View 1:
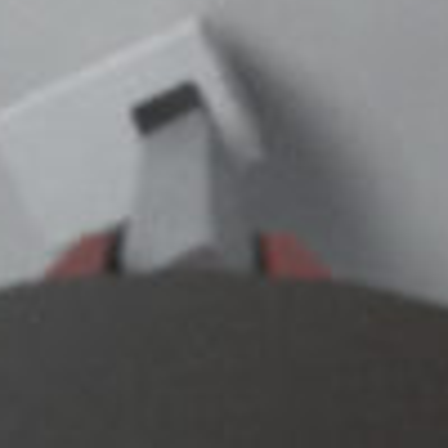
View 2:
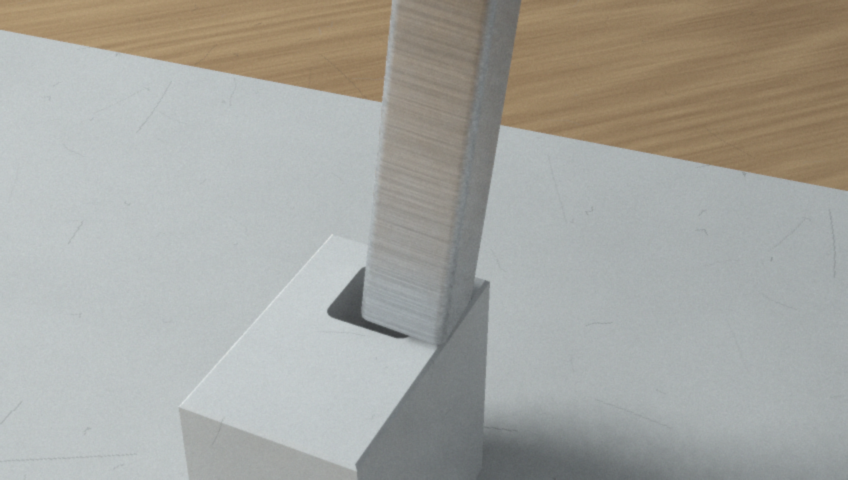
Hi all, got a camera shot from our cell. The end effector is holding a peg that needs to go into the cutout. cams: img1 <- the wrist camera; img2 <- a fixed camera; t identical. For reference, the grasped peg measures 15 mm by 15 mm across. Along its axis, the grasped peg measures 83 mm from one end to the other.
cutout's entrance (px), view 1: (176,126)
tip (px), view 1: (188,154)
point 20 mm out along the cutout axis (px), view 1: (170,141)
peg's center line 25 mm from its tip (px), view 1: (188,188)
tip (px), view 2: (417,304)
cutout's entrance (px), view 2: (385,300)
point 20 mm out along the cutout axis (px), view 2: (383,204)
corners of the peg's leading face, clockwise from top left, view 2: (393,264), (474,293), (441,347), (357,316)
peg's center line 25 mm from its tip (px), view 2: (433,185)
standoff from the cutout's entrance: 0.0014 m
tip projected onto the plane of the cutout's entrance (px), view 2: (416,311)
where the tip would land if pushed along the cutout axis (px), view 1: (188,153)
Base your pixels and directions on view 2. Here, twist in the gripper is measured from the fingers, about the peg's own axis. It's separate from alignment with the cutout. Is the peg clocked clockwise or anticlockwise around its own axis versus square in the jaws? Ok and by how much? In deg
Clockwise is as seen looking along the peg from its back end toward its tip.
28° anticlockwise
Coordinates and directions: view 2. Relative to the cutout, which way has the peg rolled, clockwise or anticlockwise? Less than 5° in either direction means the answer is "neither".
neither
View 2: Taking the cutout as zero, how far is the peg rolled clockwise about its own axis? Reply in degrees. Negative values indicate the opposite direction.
-3
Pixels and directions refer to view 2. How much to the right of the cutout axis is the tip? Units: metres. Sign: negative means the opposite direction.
+0.0053
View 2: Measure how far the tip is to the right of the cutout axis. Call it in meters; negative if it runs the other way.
+0.0053
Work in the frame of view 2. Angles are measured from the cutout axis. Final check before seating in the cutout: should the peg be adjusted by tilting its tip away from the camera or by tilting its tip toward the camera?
It should be adjusted by tilting its tip 3° toward the camera.
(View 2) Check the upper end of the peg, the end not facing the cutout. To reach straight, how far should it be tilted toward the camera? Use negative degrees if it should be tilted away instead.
-3°
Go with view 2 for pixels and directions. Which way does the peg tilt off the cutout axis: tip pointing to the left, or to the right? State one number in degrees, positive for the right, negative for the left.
-6
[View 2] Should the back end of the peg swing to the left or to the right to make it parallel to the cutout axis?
left
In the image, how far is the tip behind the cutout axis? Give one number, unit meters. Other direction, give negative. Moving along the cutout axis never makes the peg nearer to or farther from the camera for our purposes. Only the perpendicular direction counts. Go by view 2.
-0.0027
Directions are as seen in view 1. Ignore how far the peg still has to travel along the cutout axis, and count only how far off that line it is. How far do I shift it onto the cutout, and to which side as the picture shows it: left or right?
2.5 mm to the left
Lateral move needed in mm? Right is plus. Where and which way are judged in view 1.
-2.5 mm
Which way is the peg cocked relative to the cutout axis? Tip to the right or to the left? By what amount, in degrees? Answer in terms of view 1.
3° left
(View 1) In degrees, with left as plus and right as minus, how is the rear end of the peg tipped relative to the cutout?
-3°
